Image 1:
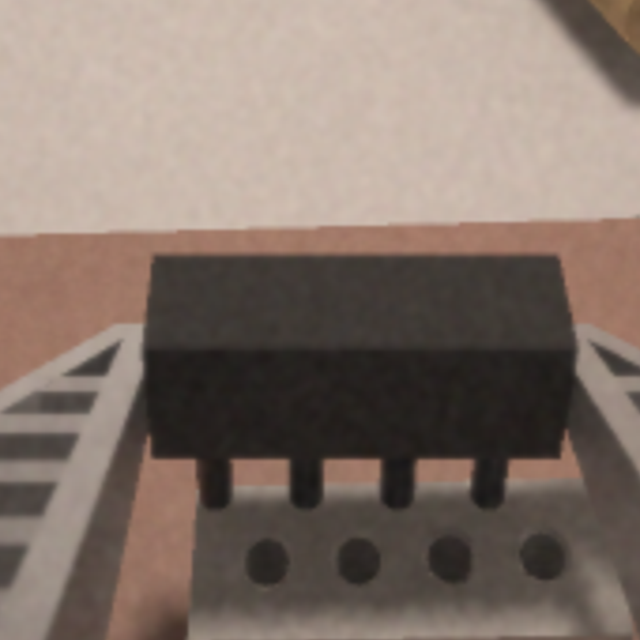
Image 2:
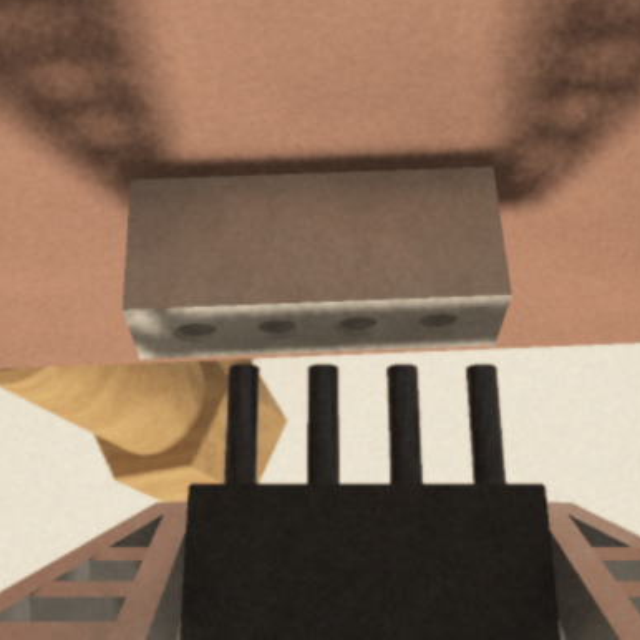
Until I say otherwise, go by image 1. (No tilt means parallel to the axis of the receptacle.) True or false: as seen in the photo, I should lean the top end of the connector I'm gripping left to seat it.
True
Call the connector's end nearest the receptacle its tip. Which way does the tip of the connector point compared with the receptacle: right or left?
Left
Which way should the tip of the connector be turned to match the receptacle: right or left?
Right
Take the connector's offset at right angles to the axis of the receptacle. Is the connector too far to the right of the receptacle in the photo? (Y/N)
N
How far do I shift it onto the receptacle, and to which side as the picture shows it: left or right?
4.6 mm to the right
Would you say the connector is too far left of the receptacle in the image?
Yes
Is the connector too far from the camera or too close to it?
Too far from the camera, by 4.1 mm.
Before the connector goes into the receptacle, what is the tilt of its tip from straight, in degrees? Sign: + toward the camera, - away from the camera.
+4°
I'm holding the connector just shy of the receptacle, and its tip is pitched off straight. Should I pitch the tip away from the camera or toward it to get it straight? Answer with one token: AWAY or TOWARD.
AWAY
